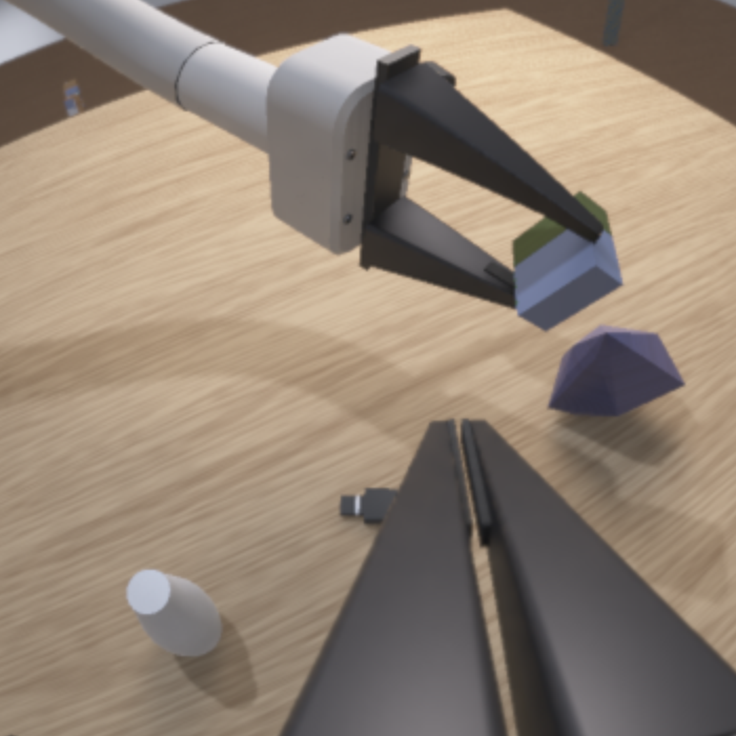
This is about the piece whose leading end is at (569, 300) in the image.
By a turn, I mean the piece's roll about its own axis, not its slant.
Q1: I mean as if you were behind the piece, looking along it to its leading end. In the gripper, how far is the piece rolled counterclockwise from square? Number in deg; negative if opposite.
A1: 30

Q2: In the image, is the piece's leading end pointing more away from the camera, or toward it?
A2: Toward

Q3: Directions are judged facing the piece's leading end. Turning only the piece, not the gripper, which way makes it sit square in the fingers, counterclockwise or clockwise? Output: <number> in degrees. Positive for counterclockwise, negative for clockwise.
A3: 30

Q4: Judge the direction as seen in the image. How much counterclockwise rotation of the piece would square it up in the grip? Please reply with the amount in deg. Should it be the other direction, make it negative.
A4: 30
